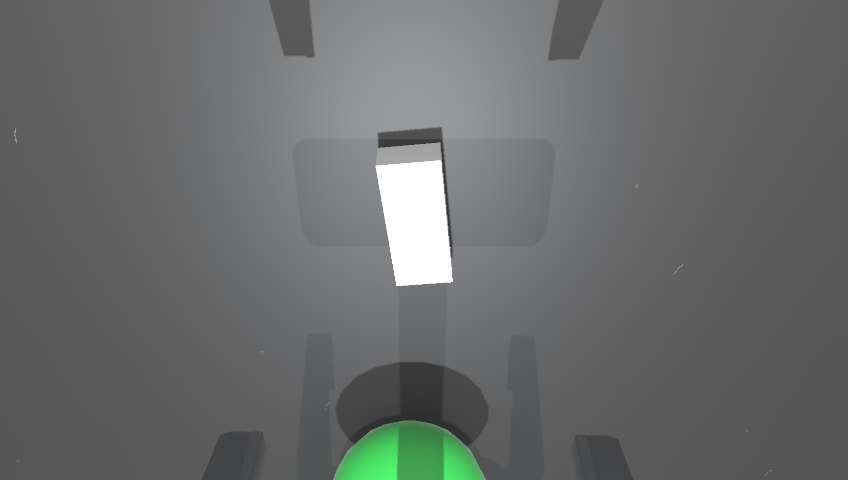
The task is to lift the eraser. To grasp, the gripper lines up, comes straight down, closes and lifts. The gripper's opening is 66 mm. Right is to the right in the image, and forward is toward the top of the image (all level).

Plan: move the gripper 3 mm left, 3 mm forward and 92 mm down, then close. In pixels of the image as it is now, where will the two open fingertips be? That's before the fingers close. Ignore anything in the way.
(315, 192) and (512, 195)

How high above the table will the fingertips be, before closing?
7 mm

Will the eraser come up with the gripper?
Yes

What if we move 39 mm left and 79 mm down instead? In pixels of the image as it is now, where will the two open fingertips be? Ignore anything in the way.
(196, 221) and (402, 224)

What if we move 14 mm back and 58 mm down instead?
(314, 300) and (528, 302)
